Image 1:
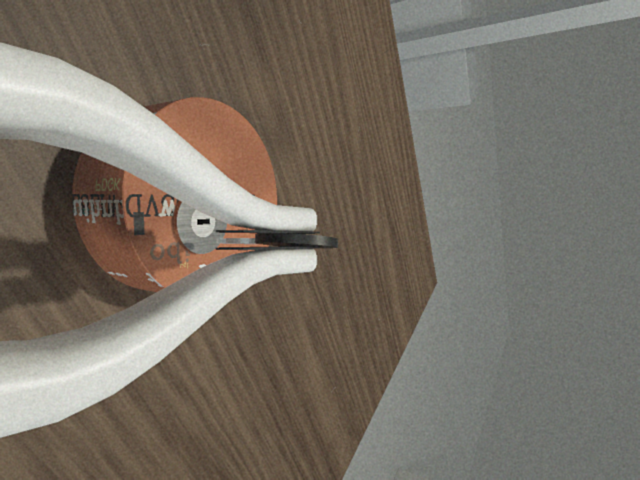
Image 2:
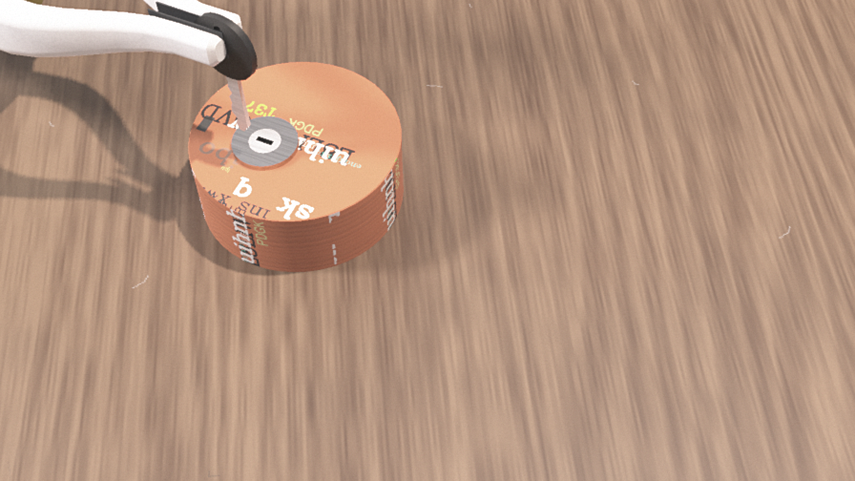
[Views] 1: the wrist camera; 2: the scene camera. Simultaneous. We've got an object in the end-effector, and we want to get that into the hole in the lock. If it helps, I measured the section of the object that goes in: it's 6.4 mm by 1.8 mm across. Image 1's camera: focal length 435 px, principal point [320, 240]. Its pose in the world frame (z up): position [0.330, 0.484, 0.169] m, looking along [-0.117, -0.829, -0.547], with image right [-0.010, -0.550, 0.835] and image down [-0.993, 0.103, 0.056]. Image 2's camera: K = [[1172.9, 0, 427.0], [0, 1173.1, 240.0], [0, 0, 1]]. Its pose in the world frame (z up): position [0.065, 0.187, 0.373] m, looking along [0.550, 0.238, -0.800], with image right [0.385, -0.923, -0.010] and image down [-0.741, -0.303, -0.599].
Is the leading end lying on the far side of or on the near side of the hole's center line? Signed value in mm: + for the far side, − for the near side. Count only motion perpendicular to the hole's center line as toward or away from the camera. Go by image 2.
-3.3

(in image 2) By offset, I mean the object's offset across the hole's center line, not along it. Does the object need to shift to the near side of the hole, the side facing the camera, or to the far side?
far

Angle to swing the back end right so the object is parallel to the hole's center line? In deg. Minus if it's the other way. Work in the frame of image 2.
1

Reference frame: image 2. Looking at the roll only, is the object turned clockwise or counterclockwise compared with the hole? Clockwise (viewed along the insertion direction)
Clockwise

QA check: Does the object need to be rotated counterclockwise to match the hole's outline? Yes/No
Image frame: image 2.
Yes

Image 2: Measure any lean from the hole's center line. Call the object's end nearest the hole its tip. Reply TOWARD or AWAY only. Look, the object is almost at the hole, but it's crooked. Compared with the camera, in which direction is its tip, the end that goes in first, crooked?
TOWARD

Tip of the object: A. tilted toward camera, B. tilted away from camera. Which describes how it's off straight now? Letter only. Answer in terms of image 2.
A

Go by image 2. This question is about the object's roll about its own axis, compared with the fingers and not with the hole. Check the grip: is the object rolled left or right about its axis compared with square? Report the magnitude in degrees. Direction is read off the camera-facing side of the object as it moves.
5 deg left
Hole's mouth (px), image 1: [203, 221]
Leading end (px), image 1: [218, 241]
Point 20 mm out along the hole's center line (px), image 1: [240, 223]
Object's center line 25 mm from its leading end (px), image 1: [265, 241]
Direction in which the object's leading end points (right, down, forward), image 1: [-0.79, 0.00, 0.61]
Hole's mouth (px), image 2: [264, 140]
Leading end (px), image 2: [243, 129]
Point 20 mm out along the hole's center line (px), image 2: [258, 104]
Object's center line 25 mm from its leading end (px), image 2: [232, 77]
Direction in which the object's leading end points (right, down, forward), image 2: [0.05, 0.67, 0.74]
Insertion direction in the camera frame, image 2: [0.01, 0.60, 0.80]
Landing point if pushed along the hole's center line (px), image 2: [248, 150]
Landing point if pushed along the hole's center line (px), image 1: [197, 239]

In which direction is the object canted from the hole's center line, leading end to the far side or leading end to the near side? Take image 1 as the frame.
Far side

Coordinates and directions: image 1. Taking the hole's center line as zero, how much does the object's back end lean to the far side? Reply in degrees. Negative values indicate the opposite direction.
-5
